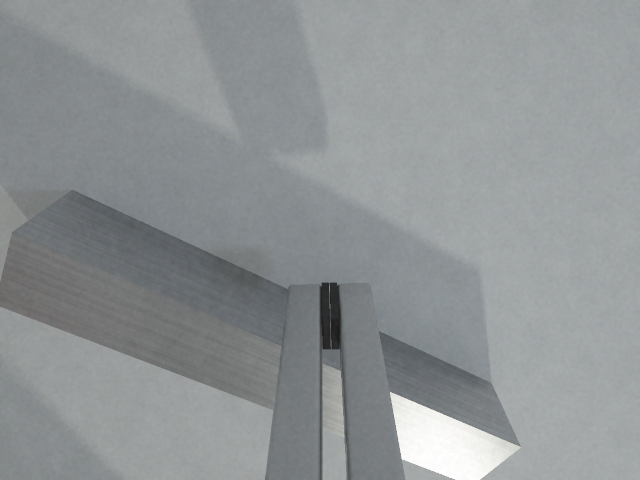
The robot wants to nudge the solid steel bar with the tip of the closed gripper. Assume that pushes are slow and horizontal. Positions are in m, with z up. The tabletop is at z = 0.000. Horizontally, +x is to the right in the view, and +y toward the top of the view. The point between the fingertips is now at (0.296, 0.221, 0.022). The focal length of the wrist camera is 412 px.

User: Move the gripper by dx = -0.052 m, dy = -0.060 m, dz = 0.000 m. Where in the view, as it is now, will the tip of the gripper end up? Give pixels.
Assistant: (189, 426)

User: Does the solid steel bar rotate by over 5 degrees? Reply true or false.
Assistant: true
